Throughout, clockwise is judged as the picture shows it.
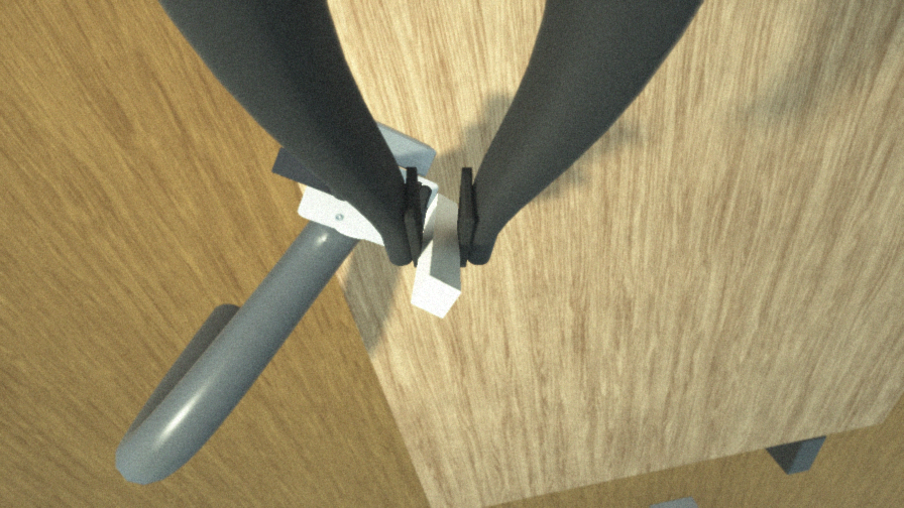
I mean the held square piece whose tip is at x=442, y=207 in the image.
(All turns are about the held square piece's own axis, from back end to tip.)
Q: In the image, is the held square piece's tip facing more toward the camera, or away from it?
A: away
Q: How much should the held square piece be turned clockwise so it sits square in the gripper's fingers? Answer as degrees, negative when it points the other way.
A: -30.7
